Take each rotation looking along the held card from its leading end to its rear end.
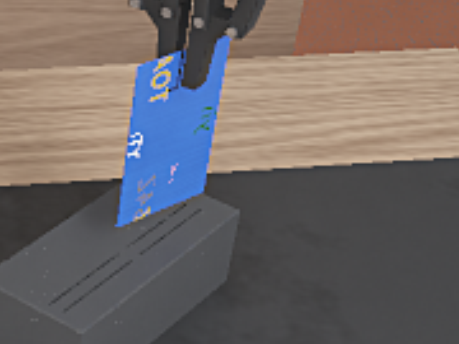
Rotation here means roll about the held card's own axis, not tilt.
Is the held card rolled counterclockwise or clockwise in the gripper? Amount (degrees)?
counterclockwise, 22°
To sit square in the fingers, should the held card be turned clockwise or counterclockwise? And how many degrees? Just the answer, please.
clockwise, 22°
